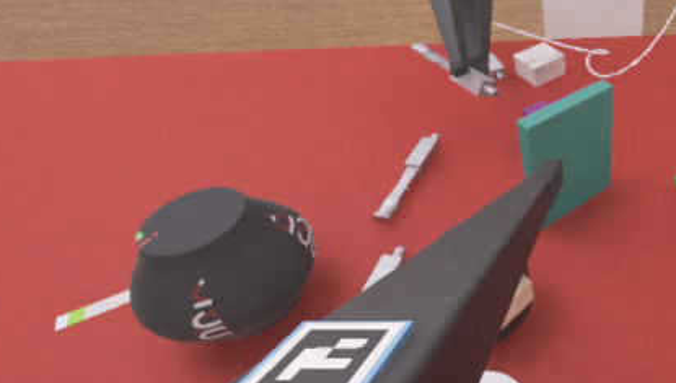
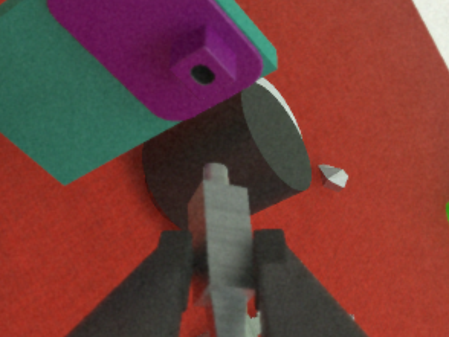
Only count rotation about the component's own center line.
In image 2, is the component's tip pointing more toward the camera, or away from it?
away
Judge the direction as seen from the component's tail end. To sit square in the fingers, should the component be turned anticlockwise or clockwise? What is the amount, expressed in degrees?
24 deg anticlockwise
